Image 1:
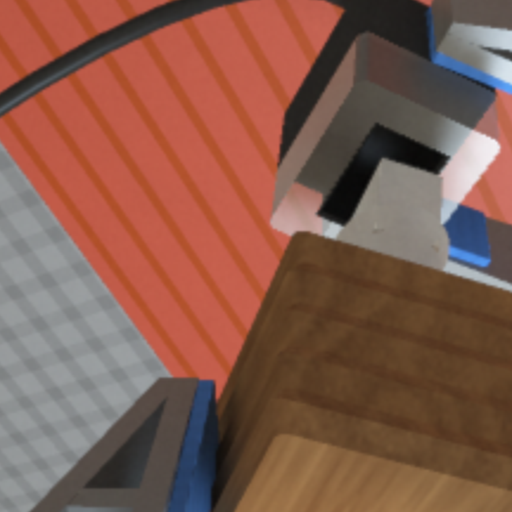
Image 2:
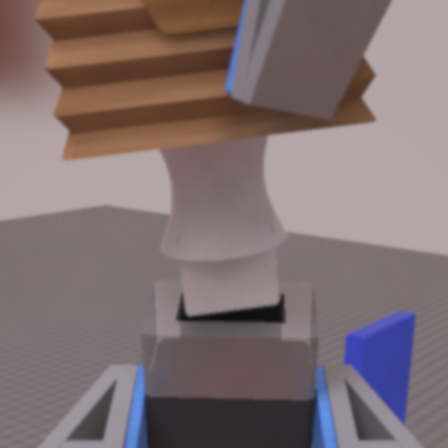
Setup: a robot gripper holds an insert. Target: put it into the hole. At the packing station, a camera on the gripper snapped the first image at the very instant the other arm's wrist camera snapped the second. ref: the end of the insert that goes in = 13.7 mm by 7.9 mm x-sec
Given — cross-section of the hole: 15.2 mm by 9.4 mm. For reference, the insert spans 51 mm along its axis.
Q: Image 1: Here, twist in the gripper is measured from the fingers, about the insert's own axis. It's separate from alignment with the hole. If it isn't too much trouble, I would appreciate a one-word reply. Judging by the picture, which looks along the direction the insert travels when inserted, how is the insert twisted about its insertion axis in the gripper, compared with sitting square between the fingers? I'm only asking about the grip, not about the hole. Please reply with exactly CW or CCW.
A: CW
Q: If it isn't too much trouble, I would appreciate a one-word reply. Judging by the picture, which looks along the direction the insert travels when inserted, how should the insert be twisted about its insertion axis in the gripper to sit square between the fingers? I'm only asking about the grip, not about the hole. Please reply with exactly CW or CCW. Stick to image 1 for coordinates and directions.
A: CCW
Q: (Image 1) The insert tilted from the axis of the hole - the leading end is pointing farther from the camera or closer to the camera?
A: Closer
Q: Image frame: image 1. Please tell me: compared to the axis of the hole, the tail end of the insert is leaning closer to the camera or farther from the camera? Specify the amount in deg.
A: 5 degrees farther
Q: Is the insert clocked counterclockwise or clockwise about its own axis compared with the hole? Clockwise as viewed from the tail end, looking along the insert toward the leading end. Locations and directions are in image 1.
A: Counterclockwise
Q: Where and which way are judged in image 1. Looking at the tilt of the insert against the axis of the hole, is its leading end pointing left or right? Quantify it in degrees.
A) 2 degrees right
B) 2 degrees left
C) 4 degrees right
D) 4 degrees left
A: A
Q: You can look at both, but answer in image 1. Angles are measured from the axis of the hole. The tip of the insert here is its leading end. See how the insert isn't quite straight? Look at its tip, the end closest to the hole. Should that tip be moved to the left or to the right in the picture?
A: Left
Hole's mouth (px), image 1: [381, 186]
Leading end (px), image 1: [392, 203]
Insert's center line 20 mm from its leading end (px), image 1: [383, 324]
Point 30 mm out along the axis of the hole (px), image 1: [375, 358]
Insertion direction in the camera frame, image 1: [0.04, -0.74, 0.67]
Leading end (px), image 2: [230, 299]
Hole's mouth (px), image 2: [231, 307]
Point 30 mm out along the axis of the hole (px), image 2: [232, 105]
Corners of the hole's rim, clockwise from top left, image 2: [184, 293], [281, 295], [282, 321], [179, 319]
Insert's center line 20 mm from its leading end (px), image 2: [216, 168]
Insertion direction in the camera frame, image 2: [0.00, 0.87, 0.50]
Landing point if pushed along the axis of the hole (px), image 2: [230, 311]
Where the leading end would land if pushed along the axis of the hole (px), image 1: [392, 192]
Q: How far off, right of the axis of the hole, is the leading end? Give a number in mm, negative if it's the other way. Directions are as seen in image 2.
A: -0.2
